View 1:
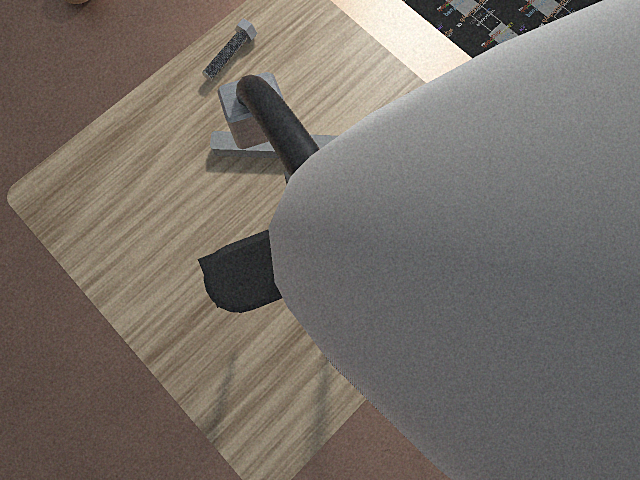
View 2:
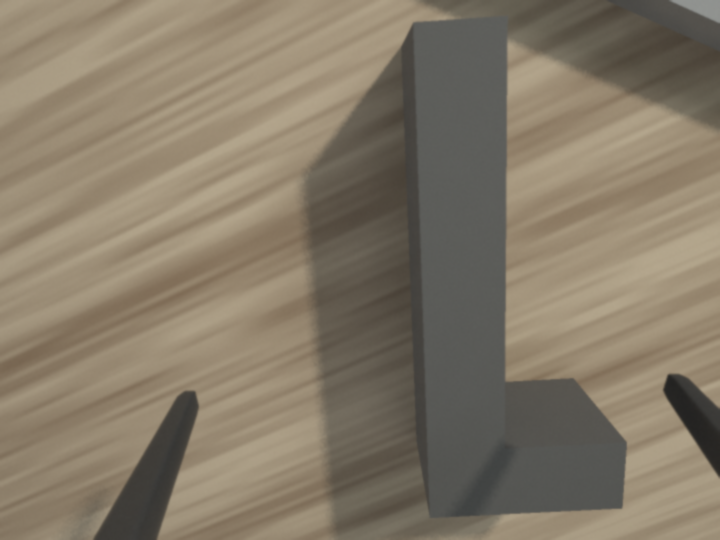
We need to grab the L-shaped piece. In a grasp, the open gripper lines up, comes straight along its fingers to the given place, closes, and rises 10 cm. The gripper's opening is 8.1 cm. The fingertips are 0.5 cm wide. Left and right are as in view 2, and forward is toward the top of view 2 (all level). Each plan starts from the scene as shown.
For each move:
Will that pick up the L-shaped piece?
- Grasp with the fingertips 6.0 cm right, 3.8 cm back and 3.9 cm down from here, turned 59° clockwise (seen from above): No.
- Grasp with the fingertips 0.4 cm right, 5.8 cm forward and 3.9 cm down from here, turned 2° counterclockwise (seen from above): Yes.
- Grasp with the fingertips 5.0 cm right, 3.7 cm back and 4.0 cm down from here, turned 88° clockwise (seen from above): Yes.
